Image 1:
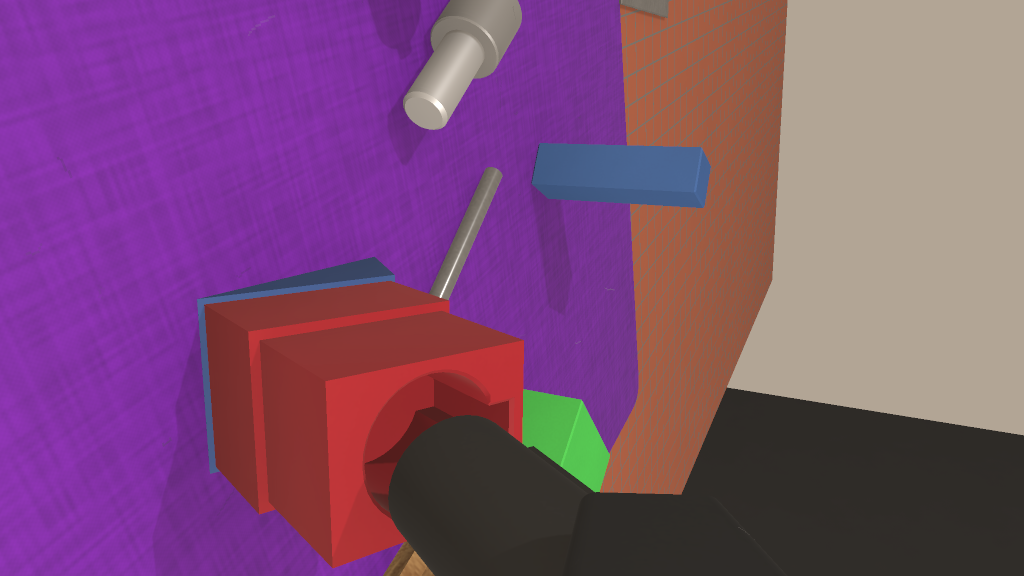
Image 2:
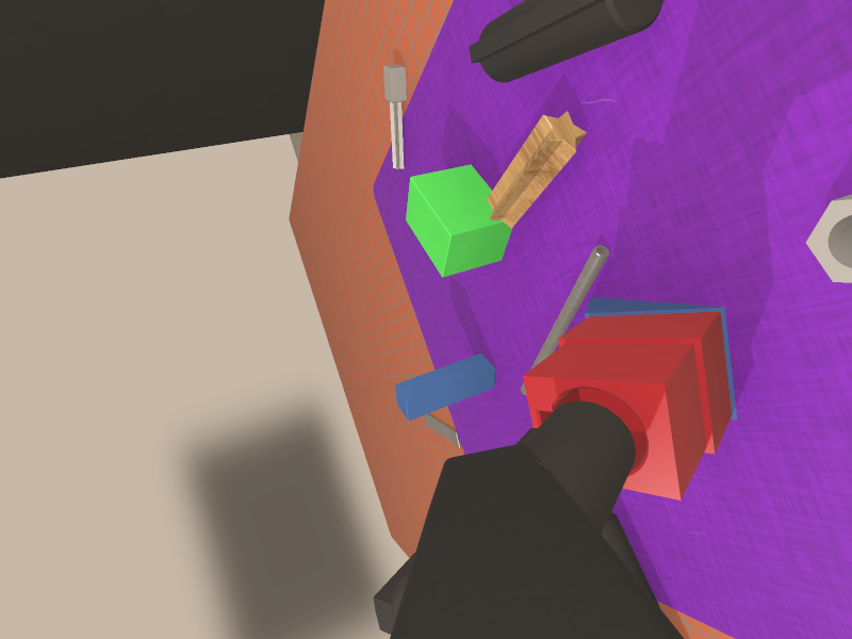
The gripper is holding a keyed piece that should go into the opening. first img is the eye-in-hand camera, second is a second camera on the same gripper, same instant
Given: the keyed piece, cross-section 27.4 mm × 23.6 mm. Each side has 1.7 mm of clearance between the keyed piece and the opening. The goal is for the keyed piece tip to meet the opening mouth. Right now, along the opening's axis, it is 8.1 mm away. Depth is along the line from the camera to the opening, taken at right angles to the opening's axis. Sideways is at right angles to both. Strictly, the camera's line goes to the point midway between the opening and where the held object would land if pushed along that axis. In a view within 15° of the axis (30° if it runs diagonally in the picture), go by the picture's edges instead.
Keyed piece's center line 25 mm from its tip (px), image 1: (531, 556)
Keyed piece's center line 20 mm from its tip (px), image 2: (563, 479)
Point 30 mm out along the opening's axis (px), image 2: (545, 492)
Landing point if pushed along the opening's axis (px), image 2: (601, 426)

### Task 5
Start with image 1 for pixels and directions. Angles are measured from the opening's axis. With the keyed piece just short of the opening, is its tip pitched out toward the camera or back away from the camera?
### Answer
Back away from the camera

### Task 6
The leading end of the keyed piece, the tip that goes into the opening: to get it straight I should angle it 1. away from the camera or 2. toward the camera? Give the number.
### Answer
2
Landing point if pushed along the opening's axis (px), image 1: (425, 461)
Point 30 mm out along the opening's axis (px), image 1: (544, 514)
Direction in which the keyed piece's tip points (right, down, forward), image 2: [0.57, -0.24, 0.79]
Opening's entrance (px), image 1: (434, 446)

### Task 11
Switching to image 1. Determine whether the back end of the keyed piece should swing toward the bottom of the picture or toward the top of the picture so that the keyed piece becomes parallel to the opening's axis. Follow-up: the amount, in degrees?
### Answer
Up, 7°

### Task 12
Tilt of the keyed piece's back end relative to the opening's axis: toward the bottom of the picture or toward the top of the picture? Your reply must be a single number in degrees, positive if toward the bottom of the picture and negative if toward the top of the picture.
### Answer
7
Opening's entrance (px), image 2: (595, 433)
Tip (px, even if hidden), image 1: (451, 478)
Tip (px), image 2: (589, 440)

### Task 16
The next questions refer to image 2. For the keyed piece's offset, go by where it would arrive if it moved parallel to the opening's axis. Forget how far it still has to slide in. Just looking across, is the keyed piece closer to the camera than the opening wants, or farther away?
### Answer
closer
